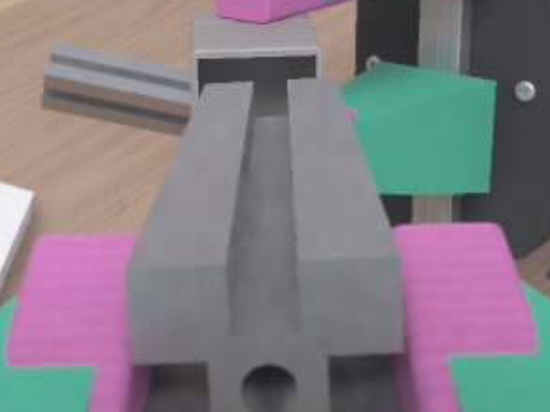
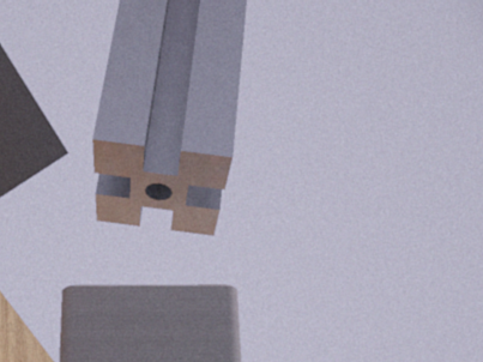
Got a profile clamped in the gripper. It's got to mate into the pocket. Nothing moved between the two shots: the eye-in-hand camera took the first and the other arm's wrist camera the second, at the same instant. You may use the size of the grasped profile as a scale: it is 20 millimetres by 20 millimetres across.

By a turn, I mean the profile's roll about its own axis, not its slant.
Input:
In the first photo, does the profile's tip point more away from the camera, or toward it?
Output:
away
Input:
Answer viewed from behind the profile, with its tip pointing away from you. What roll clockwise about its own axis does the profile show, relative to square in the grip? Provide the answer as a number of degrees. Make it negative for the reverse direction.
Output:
-2
